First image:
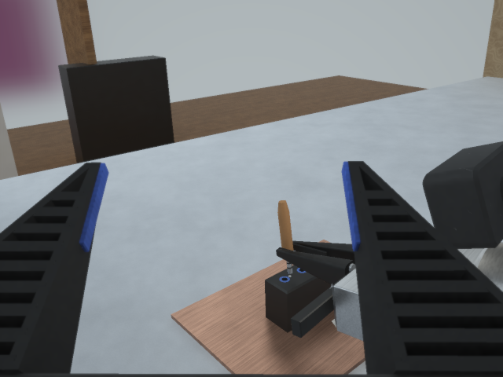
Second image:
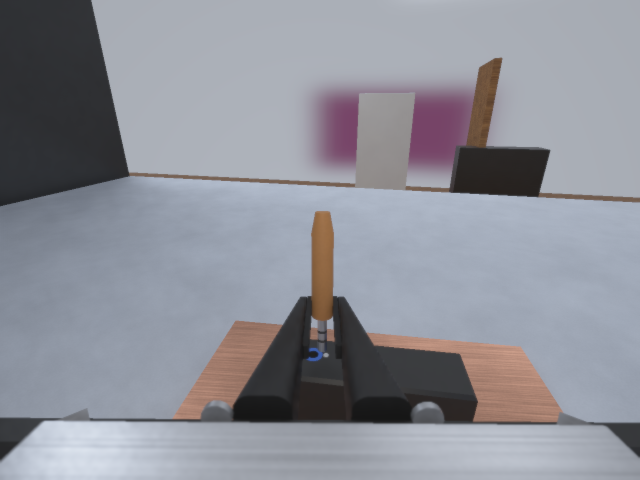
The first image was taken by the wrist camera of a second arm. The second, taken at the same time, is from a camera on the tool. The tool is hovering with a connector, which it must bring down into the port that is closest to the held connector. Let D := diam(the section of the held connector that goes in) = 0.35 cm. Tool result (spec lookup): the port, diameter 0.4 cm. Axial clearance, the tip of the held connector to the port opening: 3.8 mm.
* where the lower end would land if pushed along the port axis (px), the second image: [322, 358]
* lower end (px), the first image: [290, 273]
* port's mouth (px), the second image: [313, 354]
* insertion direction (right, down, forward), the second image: [0.00, 0.93, 0.37]
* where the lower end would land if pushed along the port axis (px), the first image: [290, 278]
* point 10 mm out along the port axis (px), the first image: [284, 266]
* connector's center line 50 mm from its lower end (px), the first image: [282, 202]
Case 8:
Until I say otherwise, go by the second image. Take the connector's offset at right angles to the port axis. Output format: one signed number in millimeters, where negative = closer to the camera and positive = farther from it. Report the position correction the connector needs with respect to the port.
2.2
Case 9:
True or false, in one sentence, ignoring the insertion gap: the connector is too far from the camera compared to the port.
False, it is not too far from the camera.
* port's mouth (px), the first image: [284, 279]
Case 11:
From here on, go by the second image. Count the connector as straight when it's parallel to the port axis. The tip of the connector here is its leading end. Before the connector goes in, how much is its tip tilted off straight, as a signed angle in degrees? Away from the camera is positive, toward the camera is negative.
-7°
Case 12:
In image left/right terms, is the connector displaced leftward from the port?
No
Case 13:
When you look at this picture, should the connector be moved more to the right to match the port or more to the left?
left
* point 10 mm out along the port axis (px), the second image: [313, 332]
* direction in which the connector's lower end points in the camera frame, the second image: [0.00, 0.97, 0.26]
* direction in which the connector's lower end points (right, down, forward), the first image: [0.12, 0.94, 0.30]
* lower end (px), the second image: [322, 350]
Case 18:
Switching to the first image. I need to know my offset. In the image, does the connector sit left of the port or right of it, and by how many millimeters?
Right of it, 3.8 mm
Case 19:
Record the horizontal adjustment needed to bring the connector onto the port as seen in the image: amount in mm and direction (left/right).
3.8 mm left
